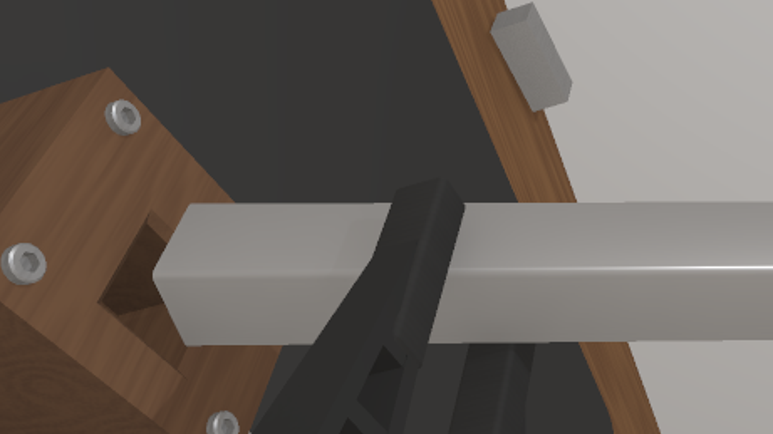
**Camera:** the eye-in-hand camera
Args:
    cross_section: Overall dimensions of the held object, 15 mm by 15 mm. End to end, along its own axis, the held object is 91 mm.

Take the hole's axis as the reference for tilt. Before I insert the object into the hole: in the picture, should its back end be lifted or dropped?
Lifted

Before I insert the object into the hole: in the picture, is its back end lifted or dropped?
Dropped

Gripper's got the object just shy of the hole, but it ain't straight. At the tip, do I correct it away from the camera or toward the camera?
Away

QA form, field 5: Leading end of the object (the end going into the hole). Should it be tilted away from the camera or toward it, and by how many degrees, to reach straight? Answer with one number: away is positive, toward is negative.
14.3°

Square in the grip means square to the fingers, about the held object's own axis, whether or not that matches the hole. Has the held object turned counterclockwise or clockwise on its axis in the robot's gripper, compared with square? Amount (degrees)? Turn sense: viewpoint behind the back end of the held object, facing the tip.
Counterclockwise, 0.4°

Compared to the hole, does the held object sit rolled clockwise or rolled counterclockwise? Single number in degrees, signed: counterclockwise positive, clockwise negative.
-1.8

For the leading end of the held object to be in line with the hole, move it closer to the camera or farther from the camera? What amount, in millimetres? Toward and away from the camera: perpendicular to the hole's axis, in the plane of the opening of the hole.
Farther, 1.1 mm

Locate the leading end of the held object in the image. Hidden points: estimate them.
(189, 274)

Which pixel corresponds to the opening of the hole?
(169, 294)

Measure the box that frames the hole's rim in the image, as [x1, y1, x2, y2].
[108, 221, 222, 367]

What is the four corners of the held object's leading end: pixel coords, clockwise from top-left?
(191, 200), (222, 273), (187, 349), (150, 275)

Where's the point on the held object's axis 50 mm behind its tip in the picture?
(540, 272)

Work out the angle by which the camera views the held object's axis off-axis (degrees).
64.8°

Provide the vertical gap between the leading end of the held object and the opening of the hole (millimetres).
5.1 mm

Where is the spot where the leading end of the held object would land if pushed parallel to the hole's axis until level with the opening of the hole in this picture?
(159, 282)

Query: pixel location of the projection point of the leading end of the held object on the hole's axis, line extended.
(198, 286)
